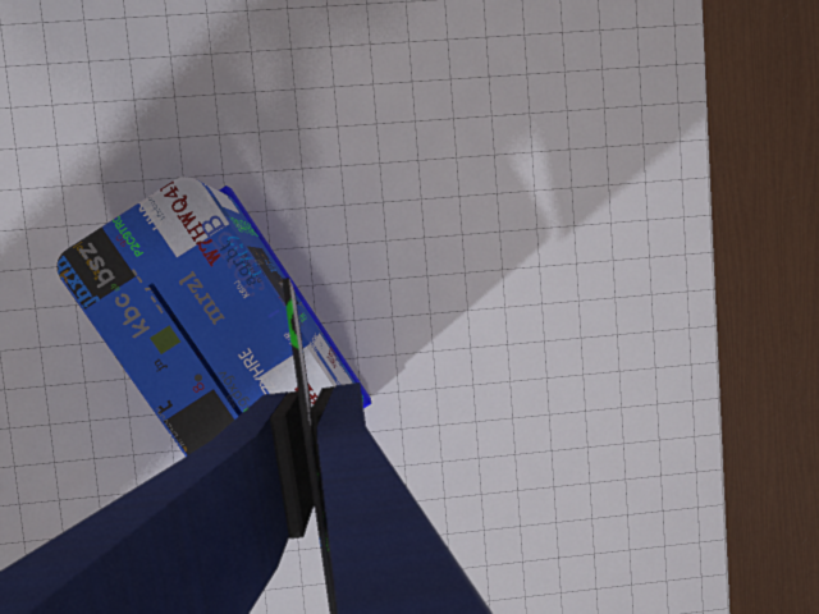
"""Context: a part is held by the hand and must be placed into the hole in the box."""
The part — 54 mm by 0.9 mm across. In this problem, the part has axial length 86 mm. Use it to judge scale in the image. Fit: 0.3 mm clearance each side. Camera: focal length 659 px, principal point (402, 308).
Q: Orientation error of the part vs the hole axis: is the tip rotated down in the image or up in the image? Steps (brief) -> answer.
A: Tip at (308, 398)
50 mm back along its center line: (311, 436)
If it were straight, that would be at (287, 455)
The difference has a component of 18.5 px up in the image
At about 5.49 px/mm, that's 18.5 / 5.49 = 3.4 mm
Its back end leans asin(3.4 / 50) = 4° that way, so its tip points down in the image
Answer: down
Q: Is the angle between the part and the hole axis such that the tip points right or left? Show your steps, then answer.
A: Tip at (308, 398)
50 mm back along its center line: (311, 436)
If it were straight, that would be at (287, 455)
The difference has a component of 24.1 px right
At about 5.63 px/mm, that's 24.1 / 5.63 = 4.3 mm
Its back end leans asin(4.3 / 50) = 5° that way, so its tip points left
Answer: left
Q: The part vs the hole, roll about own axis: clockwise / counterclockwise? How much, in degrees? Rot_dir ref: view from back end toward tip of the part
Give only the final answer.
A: clockwise, 25 deg
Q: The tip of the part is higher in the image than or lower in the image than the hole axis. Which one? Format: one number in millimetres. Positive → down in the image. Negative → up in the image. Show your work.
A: Tip at (308, 398), hole at (209, 370)
Gap along the axis ≈ 9.2 mm
Pushed straight in, it lands at (311, 391)
Its miss has a component of 21.9 px down in the image
Scale that way ≈ 3.71 px/mm
Offset = 21.9 / 3.71 = 5.9 mm
Answer: 5.9
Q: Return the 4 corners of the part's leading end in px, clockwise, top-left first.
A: (292, 298), (296, 298), (324, 496), (320, 497)
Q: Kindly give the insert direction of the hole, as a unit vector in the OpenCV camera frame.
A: [-0.07, -0.07, 1.00]
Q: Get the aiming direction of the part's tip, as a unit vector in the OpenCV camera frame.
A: [-0.15, 0.00, 0.99]
